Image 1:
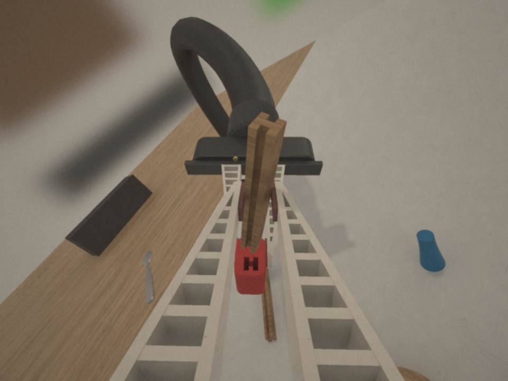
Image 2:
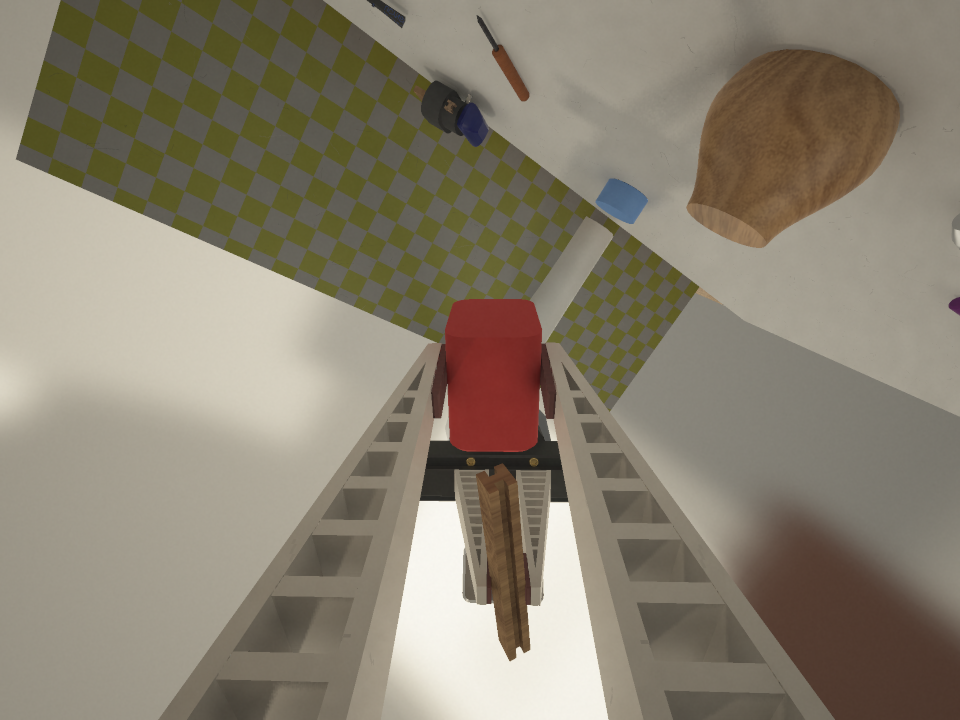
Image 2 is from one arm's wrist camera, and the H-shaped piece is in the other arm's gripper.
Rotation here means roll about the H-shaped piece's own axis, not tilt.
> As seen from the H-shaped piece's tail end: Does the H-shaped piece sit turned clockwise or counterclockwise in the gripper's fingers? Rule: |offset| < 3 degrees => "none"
clockwise
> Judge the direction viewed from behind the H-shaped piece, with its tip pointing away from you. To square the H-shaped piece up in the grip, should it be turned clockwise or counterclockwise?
counterclockwise
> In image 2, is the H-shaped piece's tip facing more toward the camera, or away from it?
toward
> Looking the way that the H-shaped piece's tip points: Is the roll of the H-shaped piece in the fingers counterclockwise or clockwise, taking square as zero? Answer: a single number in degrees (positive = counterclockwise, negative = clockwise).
-26.9
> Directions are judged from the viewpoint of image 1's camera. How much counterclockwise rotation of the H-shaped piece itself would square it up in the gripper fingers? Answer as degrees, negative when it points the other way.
26.9
